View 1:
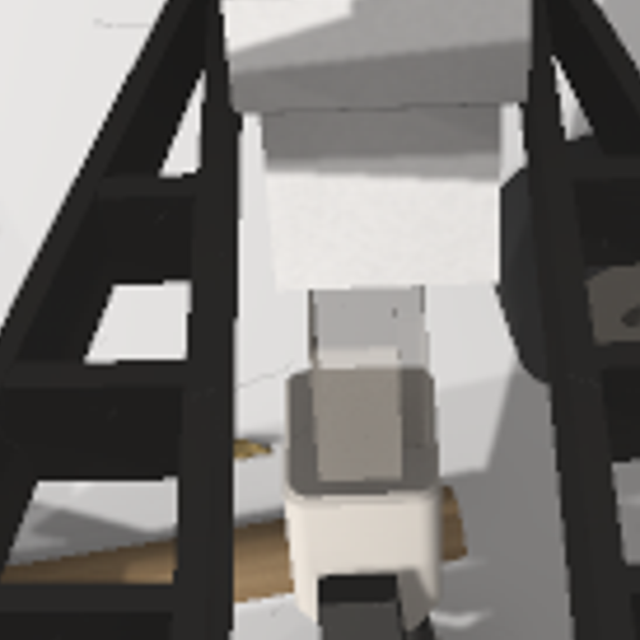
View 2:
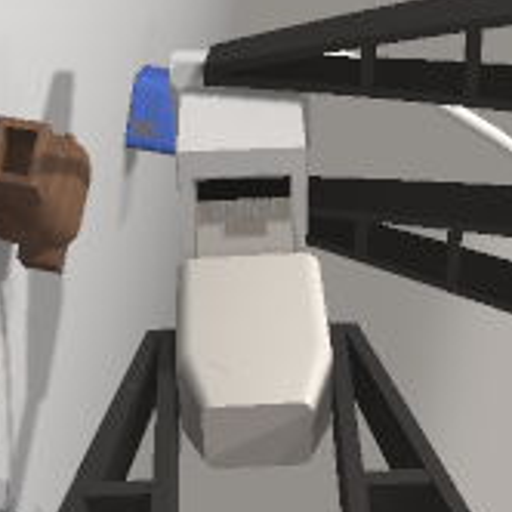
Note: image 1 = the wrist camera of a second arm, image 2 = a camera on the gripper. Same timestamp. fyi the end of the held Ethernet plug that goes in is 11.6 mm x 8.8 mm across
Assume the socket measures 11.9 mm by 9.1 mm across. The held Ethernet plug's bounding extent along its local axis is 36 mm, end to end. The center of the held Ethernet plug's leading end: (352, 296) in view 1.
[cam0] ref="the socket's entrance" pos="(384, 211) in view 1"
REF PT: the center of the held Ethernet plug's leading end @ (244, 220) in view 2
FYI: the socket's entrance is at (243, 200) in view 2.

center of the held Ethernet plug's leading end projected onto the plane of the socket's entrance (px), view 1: (347, 212)
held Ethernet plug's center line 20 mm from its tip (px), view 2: (250, 327)
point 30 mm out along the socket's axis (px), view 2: (249, 355)
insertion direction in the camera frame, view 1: [-0.02, -0.80, -0.60]
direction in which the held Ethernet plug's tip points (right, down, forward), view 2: [-0.06, -0.71, 0.70]

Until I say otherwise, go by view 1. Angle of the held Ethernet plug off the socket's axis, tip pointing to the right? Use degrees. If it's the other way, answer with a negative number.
0
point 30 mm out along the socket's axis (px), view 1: (395, 476)
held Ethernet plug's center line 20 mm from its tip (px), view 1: (362, 469)
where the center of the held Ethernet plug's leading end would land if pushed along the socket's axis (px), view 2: (242, 182)
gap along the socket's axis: 8.5 mm

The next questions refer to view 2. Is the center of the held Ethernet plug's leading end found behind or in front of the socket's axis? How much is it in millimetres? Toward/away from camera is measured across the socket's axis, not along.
in front, 2.7 mm
